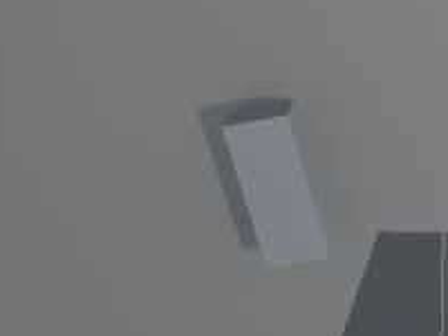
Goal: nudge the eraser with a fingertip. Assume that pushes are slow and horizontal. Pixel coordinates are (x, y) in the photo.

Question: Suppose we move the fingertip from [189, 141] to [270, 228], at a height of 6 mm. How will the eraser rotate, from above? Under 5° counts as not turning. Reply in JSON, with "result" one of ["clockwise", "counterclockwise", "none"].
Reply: {"result": "counterclockwise"}
